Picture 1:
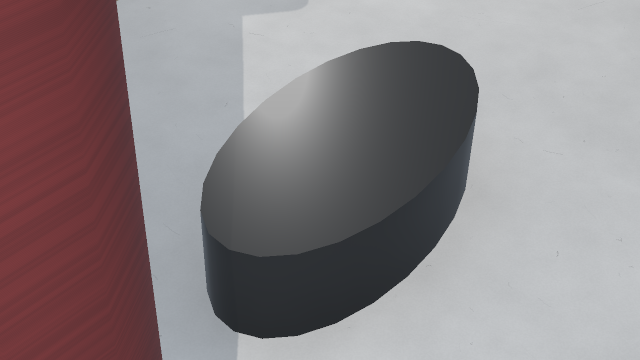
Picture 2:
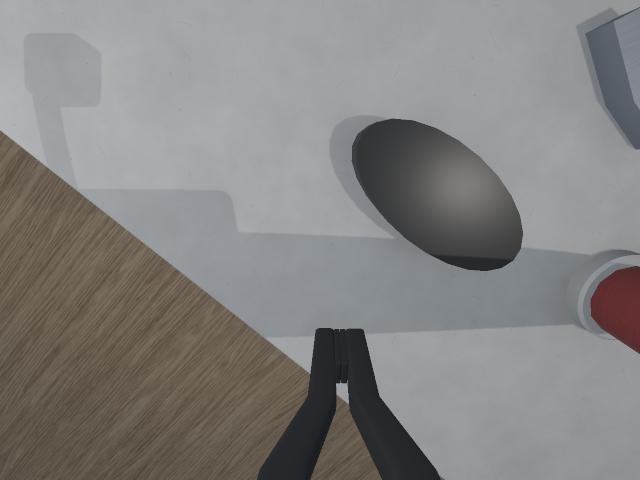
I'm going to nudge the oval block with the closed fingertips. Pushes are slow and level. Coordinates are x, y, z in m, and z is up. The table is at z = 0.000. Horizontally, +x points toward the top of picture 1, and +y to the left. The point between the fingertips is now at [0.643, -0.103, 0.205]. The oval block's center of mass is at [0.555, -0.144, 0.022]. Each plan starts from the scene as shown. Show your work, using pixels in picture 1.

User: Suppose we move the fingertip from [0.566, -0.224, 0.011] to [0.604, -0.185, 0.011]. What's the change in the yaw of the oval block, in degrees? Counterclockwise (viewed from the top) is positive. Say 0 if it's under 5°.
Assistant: Center of mass: [349, 172]
Path: [526, 178] to [430, 127]
Looking along the push, its line passes 0.063 m right of the center of mass.
Pushing on the right turns it counterclockwise.
Answer: 24

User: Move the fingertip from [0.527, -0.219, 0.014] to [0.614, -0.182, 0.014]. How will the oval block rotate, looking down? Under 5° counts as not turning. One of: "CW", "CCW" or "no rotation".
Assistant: Center of mass: [349, 172]
Path: [530, 232] to [422, 111]
Looking along the push, its line passes 0.058 m right of the center of mass.
Pushing on the right turns it counterclockwise.
Answer: CCW

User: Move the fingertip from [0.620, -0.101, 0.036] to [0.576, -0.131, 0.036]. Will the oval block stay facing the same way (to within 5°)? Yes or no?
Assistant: Center of mass: [349, 172]
Path: [255, 63] to [318, 117]
Looking along the push, its line passes 0.001 m left of the center of mass.
That leaves almost no lever to turn it.
Answer: Yes

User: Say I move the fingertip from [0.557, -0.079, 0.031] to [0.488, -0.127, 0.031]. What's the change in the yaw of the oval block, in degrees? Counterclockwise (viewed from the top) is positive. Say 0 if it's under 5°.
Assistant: Center of mass: [349, 172]
Path: [195, 151] to [306, 265]
Looking along the push, its line passes 0.053 m right of the center of mass.
Pushing on the right turns it counterclockwise.
Answer: 32
